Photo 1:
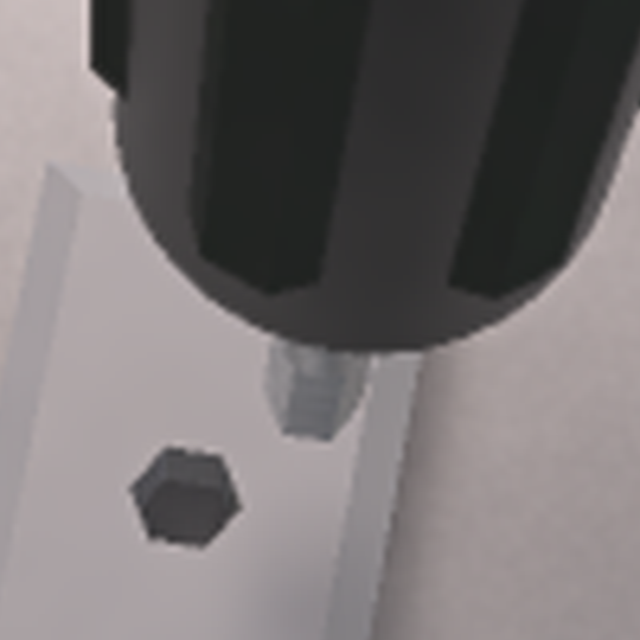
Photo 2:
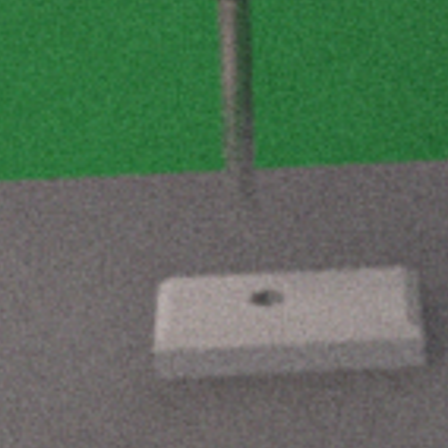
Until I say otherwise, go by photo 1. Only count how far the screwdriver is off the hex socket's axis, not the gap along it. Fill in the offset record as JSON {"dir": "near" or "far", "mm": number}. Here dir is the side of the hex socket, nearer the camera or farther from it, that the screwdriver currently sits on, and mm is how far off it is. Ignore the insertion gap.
{"dir": "far", "mm": 2.3}

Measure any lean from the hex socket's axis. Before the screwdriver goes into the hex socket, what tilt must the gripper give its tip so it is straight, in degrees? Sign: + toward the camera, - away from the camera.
+2°

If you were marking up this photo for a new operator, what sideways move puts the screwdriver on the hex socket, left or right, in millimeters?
Left, 4.7 mm

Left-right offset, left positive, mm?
-4.7 mm
